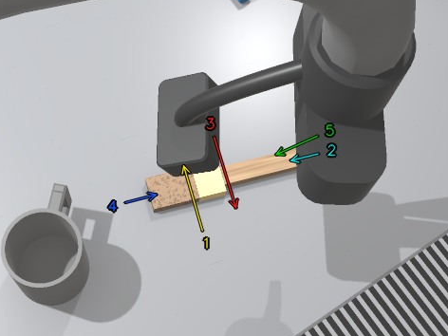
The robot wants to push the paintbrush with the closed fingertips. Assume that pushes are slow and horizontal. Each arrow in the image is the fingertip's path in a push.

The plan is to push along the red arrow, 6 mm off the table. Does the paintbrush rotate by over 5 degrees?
Yes.
